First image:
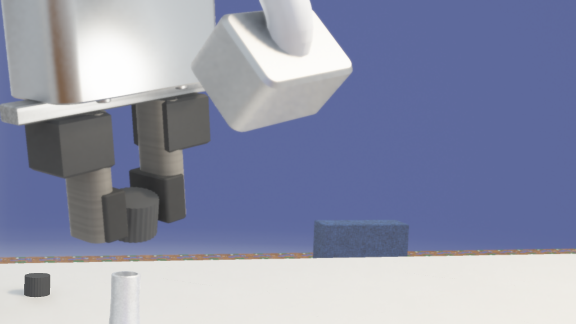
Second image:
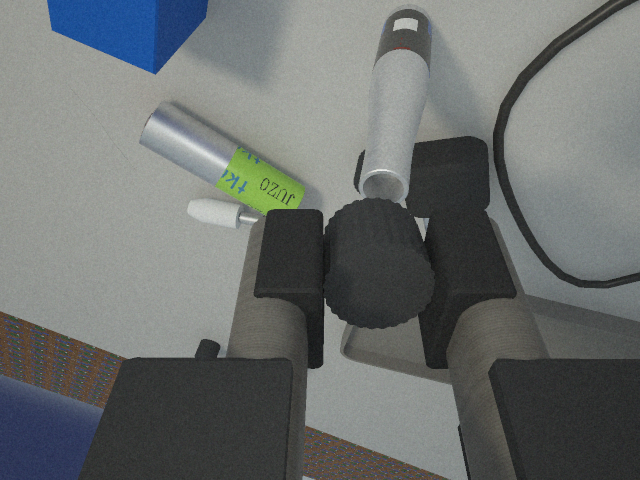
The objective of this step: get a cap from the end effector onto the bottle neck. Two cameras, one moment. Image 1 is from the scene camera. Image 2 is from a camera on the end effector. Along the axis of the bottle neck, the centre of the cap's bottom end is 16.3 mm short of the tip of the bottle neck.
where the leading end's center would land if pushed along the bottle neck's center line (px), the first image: (131, 274)
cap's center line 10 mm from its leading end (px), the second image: (376, 273)
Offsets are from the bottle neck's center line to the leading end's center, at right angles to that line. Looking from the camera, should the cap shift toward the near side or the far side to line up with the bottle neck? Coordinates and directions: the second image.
Far side
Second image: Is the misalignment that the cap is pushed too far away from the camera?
No
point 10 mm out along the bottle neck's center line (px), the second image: (378, 223)
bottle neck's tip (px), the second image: (383, 189)
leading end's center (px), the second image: (370, 239)
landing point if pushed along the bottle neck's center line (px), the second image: (380, 181)
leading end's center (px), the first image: (132, 231)
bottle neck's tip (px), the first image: (126, 273)
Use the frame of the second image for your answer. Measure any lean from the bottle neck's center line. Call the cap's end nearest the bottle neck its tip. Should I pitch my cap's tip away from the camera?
No.
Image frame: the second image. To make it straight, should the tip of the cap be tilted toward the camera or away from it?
The tip should be tilted 17° toward the camera.
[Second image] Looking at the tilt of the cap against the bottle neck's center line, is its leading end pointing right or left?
left
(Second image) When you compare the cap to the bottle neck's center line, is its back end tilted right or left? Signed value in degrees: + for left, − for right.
-11
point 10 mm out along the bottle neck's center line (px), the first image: (126, 247)
